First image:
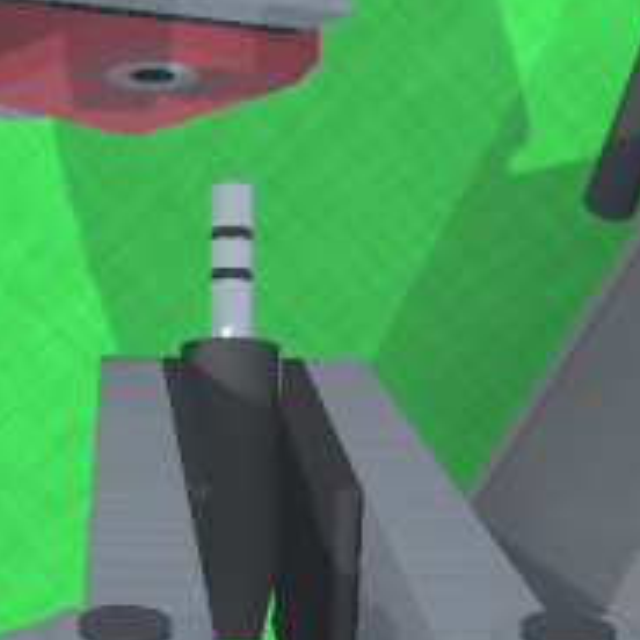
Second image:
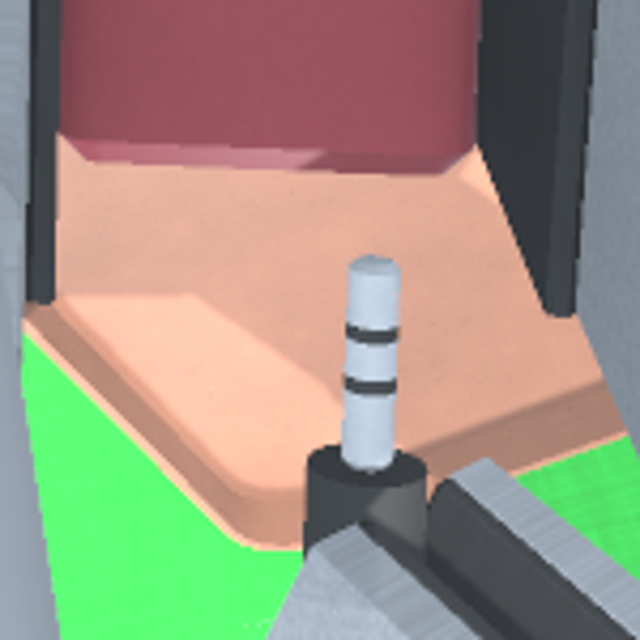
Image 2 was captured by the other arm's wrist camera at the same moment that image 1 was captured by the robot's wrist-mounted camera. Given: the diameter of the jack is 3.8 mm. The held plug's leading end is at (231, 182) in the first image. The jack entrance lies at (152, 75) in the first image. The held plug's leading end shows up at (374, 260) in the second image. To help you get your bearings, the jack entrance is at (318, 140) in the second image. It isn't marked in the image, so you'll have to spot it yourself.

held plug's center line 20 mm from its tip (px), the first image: (229, 419)
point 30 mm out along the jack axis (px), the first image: (151, 426)
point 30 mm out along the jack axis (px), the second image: (302, 588)
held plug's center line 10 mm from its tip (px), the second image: (369, 406)
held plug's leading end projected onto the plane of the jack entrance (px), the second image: (379, 123)
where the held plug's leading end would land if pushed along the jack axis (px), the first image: (231, 75)
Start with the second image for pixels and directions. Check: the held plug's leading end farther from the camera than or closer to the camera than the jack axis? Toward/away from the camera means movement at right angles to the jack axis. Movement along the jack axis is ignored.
farther
